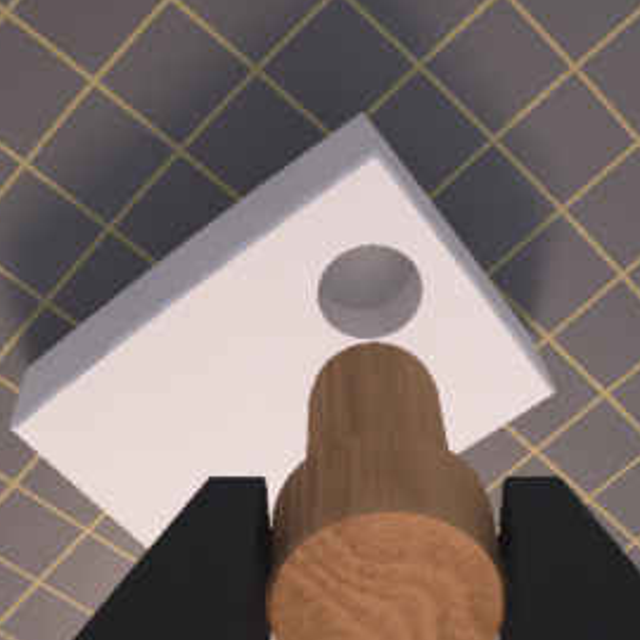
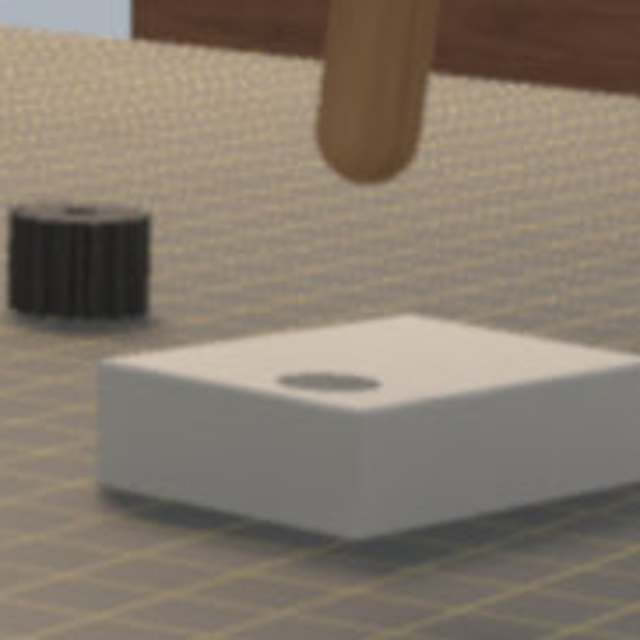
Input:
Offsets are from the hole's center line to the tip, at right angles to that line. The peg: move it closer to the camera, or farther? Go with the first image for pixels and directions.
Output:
Farther

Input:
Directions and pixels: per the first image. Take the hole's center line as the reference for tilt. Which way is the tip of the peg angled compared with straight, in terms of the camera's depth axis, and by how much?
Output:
Away from the camera, 5.4°

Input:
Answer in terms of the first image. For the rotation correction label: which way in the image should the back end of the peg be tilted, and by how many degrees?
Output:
Right, 3.7°

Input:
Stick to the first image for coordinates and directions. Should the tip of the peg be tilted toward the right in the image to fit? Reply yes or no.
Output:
no

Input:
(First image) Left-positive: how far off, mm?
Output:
2.2 mm

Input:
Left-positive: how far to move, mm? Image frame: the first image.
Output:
-2.2 mm
